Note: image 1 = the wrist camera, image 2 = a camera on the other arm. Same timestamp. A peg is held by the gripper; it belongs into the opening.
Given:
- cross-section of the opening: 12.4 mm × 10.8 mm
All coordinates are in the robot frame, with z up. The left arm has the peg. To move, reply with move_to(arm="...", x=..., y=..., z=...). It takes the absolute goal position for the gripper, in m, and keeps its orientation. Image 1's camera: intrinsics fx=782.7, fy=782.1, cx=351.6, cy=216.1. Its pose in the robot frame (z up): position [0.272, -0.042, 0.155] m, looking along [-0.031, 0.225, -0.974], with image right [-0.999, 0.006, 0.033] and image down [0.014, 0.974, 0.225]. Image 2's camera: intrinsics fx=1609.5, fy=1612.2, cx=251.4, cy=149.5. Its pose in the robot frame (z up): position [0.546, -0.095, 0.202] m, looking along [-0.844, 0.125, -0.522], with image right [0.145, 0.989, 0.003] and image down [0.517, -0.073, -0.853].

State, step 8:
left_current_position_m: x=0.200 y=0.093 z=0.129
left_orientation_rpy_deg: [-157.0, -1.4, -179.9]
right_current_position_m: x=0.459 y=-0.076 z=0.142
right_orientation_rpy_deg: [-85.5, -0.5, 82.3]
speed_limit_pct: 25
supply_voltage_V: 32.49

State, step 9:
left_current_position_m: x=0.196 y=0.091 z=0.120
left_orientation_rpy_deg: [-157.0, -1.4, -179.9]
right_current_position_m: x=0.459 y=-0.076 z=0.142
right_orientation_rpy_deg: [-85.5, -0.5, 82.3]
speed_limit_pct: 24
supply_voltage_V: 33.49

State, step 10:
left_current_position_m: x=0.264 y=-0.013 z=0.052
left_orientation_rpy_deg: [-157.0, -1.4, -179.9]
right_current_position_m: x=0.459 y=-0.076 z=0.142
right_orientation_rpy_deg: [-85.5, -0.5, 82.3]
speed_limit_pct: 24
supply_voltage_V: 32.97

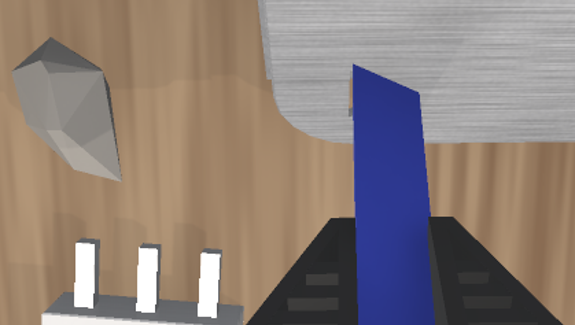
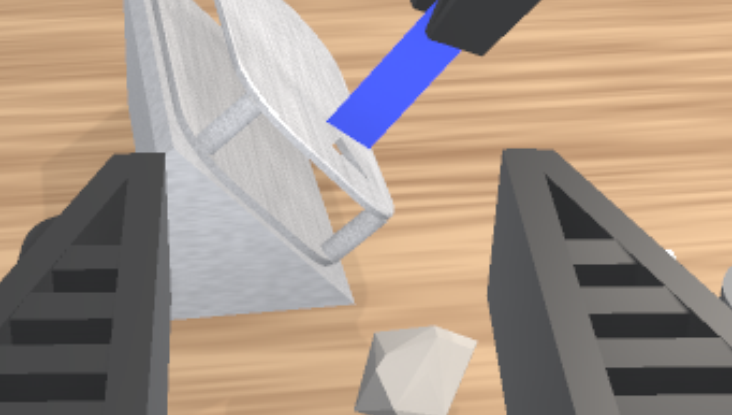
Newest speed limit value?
24%
